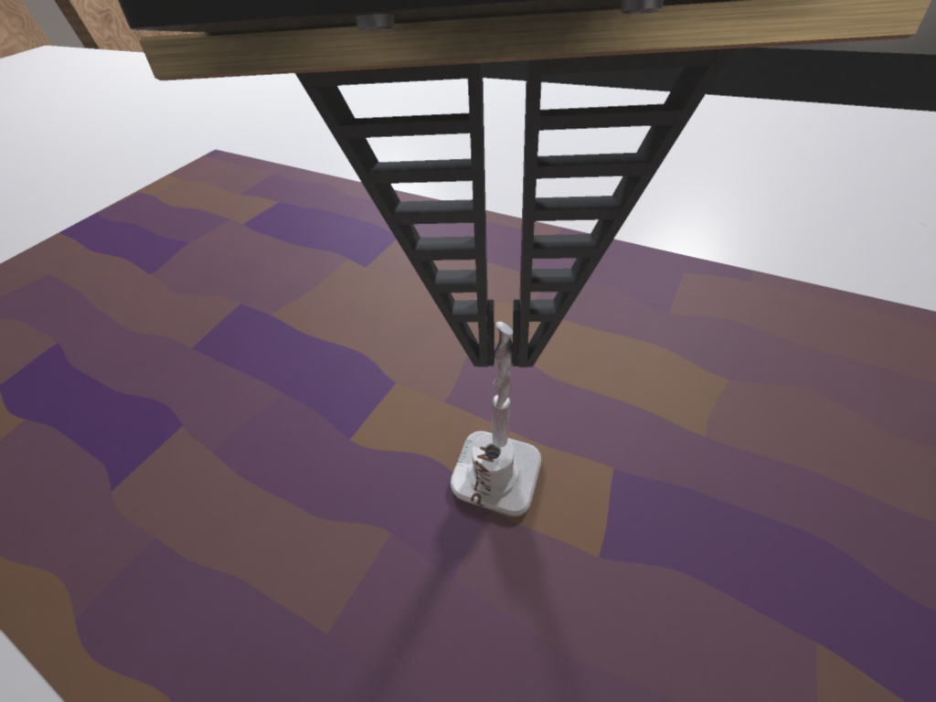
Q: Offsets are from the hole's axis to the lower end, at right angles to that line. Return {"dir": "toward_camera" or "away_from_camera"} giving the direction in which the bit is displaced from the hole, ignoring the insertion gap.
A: {"dir": "away_from_camera"}
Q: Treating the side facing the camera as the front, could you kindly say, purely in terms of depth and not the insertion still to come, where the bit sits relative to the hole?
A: Behind it
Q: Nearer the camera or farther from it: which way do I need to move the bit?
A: Nearer the camera.
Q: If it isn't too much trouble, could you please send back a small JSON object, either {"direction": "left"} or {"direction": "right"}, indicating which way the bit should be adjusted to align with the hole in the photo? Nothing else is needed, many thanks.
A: {"direction": "left"}
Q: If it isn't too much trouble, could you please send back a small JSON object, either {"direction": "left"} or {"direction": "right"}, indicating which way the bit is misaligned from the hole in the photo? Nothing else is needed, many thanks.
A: {"direction": "right"}
